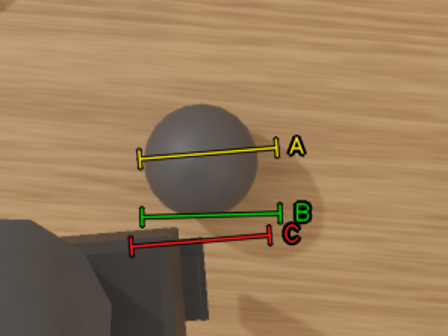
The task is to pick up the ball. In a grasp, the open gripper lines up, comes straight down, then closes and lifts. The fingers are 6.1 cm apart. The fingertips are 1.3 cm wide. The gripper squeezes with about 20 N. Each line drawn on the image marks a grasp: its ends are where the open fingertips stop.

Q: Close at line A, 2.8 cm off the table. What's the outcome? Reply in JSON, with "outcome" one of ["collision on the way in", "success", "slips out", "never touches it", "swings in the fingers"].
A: {"outcome": "success"}
